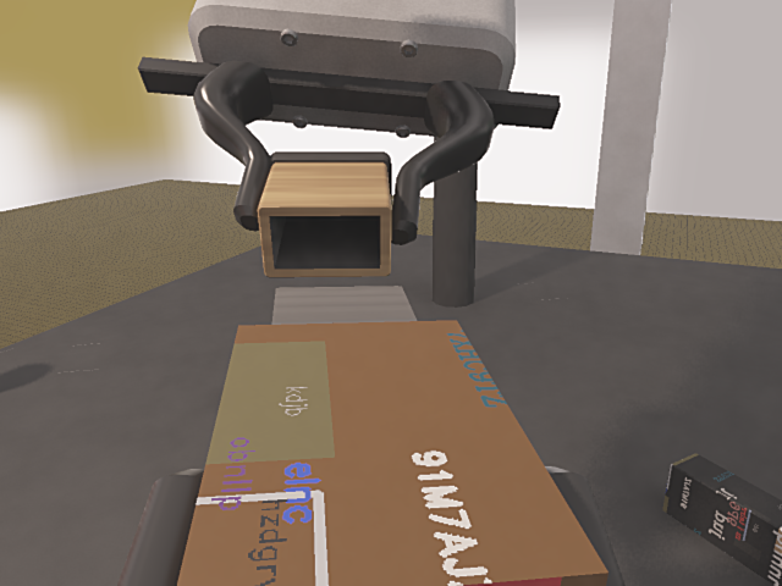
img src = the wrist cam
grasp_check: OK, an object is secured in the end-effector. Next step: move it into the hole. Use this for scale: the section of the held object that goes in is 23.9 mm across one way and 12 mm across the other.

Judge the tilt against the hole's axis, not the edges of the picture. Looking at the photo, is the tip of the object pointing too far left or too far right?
It's pointing too far left.
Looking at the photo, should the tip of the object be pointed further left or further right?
It should be pointed further right.
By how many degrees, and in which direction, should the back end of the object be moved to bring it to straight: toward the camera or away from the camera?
12°, away from the camera
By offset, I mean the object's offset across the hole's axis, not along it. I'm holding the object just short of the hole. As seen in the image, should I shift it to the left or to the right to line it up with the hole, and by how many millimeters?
To the left, 3.9 mm
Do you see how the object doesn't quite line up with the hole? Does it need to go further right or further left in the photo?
It needs to go further left.
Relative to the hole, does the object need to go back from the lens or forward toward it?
Back from the lens, 2.6 mm.
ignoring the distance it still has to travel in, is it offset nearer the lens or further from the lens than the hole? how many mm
nearer the lens, 2.6 mm
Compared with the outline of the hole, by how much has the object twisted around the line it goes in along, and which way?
Clockwise, 2°.
